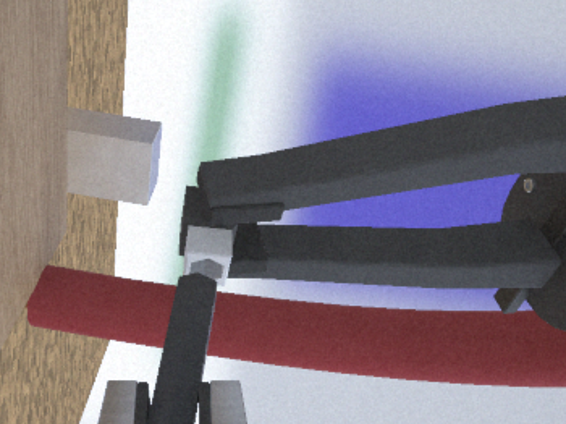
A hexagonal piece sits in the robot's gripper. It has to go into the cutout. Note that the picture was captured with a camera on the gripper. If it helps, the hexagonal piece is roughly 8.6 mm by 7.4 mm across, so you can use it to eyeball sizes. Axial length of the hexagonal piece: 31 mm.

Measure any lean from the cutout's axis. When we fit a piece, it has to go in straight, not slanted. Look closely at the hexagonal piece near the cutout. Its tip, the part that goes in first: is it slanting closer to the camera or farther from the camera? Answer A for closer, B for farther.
A

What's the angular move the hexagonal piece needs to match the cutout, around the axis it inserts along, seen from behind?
6 degrees clockwise

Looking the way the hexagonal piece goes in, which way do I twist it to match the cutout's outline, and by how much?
Clockwise, 6°

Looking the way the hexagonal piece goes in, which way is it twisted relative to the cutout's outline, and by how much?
Counterclockwise, 6°

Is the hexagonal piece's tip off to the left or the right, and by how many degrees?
The right, 7°

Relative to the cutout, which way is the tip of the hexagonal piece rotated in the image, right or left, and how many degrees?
Right, 7 degrees

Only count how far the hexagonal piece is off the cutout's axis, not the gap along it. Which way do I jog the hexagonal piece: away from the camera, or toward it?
away

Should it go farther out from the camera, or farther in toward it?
Farther out from the camera, 33 mm.

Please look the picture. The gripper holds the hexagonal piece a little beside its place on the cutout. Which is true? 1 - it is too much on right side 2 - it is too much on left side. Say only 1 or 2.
2

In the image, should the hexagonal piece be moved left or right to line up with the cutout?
Right
